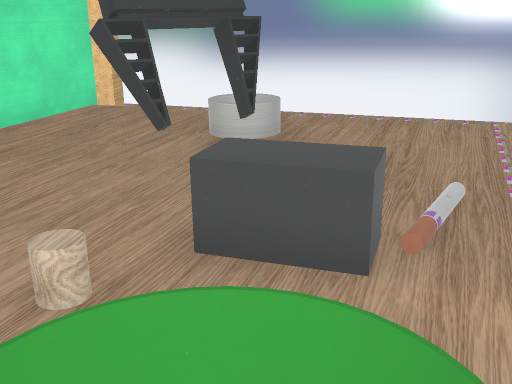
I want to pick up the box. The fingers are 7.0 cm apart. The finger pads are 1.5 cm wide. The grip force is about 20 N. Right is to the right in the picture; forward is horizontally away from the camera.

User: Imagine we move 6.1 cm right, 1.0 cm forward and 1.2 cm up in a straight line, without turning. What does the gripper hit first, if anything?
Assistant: Nothing
